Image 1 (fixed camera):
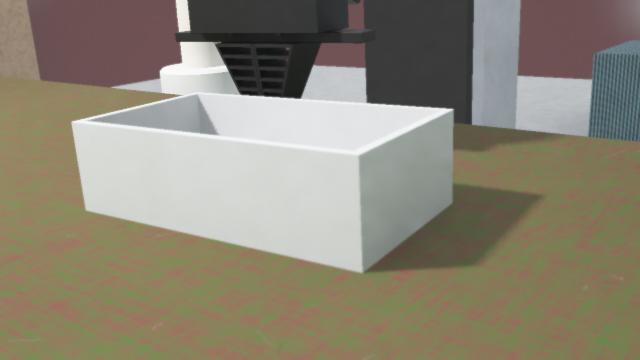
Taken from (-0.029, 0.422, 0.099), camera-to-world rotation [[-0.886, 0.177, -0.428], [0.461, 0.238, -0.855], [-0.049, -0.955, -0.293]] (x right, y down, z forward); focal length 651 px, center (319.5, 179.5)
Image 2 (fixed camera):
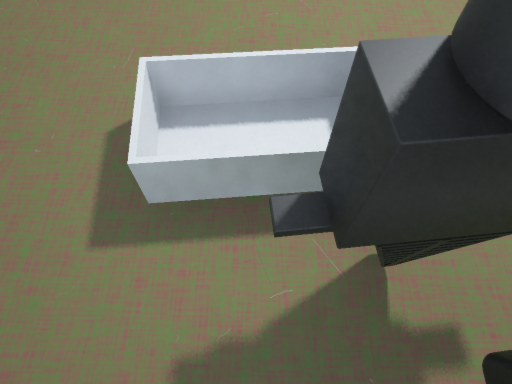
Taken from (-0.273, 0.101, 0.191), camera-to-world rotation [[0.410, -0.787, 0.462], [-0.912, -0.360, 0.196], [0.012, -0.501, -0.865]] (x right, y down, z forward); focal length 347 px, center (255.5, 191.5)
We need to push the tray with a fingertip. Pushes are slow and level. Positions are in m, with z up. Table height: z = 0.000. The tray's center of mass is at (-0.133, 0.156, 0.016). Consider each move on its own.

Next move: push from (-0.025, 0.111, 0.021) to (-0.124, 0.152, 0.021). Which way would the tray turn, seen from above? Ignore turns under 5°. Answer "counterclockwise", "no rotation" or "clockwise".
clockwise

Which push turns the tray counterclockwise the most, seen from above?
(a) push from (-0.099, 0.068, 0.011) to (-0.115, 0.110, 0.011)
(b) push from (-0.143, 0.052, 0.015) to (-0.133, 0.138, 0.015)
(b)

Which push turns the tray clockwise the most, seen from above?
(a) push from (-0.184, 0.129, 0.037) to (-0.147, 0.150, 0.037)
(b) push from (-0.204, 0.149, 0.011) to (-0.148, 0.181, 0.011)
(b)

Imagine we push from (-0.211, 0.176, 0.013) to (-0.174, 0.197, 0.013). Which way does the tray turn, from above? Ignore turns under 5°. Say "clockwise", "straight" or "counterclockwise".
clockwise

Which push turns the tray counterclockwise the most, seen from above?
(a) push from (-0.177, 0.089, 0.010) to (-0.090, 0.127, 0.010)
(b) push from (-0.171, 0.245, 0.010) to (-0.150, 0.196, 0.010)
(a)

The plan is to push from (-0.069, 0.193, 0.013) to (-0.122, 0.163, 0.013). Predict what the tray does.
It slides along with almost no turn.

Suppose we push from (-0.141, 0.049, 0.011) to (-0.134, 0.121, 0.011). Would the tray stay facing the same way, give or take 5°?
No

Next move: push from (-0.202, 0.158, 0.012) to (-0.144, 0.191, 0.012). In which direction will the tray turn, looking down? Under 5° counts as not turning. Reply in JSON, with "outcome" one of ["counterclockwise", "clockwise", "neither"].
{"outcome": "clockwise"}

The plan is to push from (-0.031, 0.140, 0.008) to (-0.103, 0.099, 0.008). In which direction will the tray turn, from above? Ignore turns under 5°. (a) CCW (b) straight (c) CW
c
